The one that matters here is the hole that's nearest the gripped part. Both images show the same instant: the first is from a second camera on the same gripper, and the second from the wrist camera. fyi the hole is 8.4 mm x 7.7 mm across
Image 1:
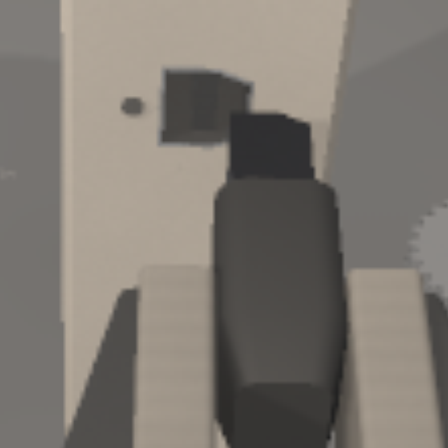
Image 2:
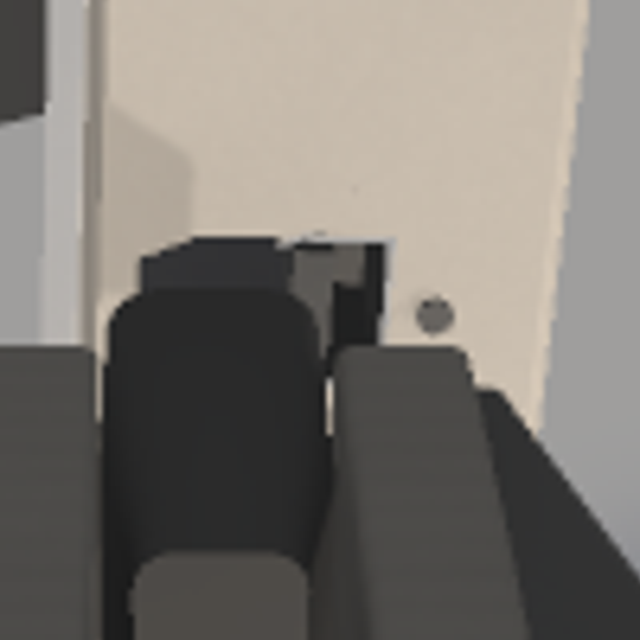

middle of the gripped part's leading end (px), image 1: (268, 145)
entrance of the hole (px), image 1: (205, 108)
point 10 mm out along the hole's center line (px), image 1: (205, 182)
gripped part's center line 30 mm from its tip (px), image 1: (279, 397)
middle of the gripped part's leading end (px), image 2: (206, 304)
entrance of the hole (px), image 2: (311, 311)
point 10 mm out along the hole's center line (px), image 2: (322, 400)
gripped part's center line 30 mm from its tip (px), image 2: (218, 616)
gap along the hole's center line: 3 mm
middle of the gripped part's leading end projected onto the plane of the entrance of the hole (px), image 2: (205, 280)
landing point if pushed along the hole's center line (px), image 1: (267, 125)
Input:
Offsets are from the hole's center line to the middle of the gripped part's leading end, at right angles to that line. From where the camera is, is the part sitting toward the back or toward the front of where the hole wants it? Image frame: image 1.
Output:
back
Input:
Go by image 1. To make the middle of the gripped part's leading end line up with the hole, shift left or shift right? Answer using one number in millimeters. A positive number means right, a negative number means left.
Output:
-6
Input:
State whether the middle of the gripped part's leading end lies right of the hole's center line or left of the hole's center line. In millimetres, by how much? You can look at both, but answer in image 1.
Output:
right, 6 mm
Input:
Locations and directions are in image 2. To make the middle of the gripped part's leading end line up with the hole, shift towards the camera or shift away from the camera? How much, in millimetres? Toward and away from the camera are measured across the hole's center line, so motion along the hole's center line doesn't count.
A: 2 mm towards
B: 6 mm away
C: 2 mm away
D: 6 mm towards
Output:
C
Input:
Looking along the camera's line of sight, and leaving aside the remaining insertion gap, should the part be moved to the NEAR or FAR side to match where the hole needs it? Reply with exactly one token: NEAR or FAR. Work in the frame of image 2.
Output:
FAR
